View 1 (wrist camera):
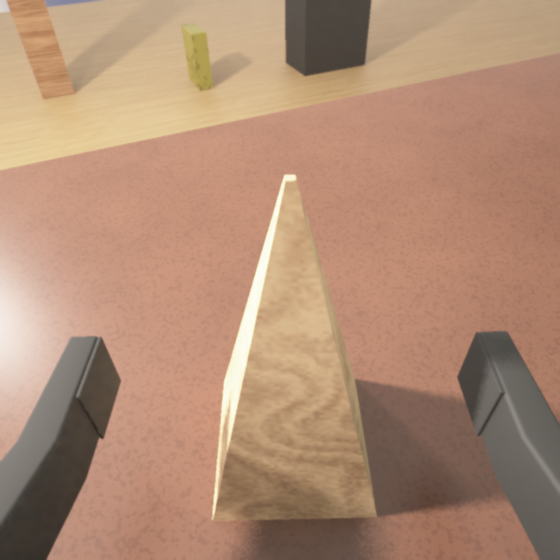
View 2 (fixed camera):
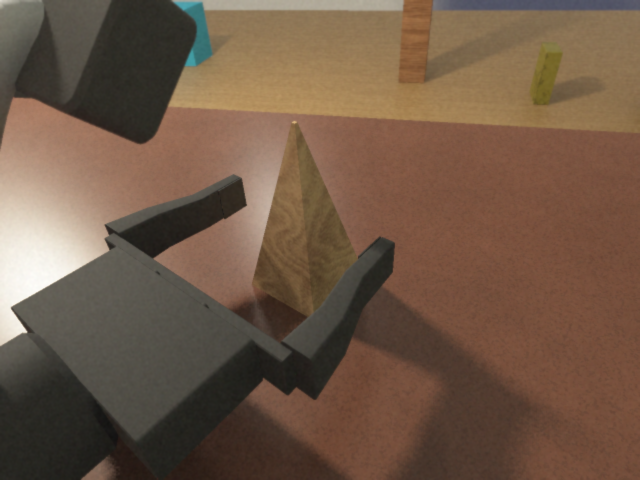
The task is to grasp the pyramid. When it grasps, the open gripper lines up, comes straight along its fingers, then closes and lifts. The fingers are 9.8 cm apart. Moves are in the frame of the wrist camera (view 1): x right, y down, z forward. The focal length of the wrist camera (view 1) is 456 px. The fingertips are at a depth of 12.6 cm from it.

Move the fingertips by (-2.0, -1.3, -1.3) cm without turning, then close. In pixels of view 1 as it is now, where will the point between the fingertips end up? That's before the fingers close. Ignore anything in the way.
(207, 313)

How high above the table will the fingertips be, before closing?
6.2 cm

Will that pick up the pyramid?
Yes.
